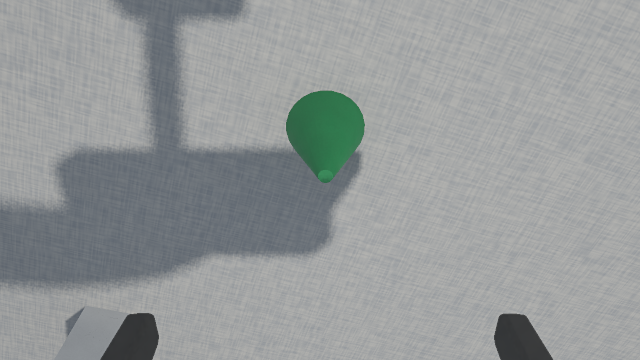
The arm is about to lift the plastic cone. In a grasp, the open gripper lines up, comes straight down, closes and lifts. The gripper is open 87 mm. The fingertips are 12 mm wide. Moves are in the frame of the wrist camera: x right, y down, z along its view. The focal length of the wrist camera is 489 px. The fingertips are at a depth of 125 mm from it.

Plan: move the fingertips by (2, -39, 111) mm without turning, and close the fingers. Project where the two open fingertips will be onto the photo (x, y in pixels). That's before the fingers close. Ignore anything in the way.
(238, 178) and (417, 177)

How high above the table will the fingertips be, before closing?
30 mm

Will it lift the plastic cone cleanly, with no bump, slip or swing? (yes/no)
no

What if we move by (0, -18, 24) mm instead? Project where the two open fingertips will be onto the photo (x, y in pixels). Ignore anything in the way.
(183, 242) and (467, 242)

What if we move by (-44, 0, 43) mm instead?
(69, 289) and (321, 289)
